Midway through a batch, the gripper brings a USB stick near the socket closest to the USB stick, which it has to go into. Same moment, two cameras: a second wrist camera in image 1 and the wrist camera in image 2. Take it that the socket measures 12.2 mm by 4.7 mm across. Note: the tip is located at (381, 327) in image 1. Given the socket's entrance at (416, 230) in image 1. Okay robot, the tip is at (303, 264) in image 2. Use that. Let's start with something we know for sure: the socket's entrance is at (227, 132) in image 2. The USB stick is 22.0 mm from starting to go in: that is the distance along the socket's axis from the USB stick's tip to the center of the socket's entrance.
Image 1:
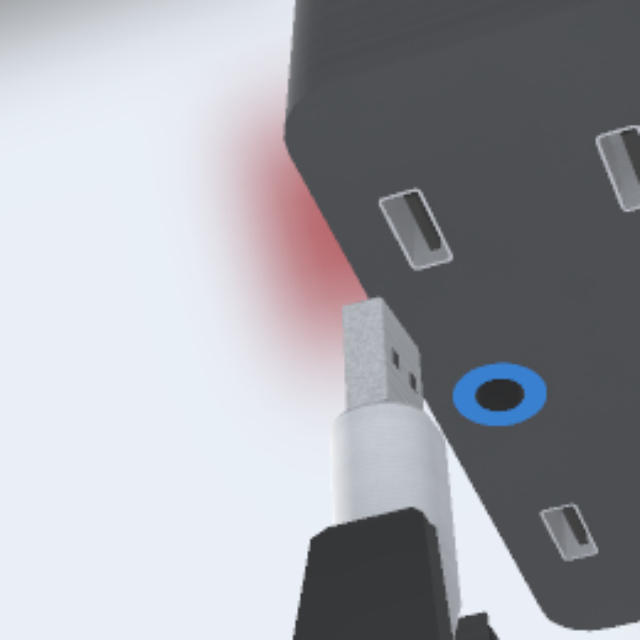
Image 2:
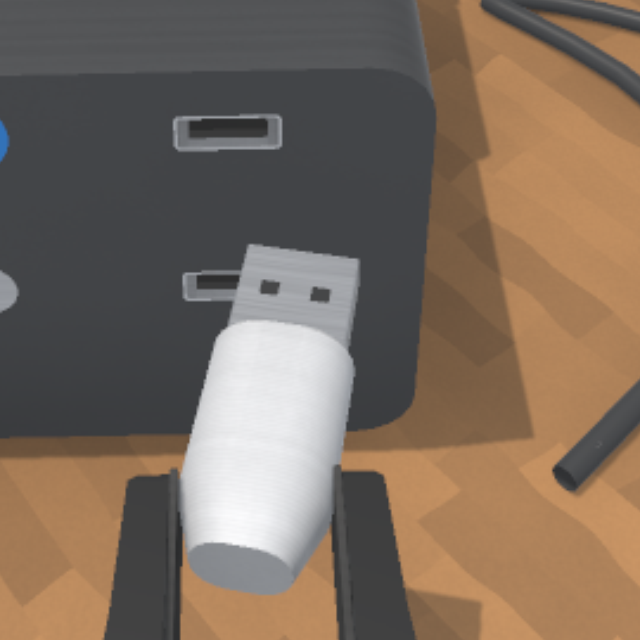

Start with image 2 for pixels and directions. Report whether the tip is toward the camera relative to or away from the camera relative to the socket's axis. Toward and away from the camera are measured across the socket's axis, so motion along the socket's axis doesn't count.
Toward

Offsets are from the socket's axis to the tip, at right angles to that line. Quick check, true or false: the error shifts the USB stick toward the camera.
True

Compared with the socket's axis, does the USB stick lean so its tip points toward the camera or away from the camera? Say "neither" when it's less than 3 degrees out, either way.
neither
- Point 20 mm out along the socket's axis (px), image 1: (420, 356)
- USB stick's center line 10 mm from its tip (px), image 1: (386, 413)
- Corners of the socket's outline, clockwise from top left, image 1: (380, 200), (417, 190), (450, 258), (415, 268)
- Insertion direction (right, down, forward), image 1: [-0.01, -0.55, 0.83]
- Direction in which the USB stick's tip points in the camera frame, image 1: [-0.06, -0.71, 0.71]
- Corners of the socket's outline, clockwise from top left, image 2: (176, 119), (278, 117), (278, 146), (178, 148)
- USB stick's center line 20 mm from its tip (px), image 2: (270, 423)
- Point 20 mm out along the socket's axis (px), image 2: (228, 262)
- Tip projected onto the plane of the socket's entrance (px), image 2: (294, 121)
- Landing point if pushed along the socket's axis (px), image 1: (380, 188)

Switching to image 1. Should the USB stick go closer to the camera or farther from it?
Farther

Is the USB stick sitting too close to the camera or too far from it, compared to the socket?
Too close
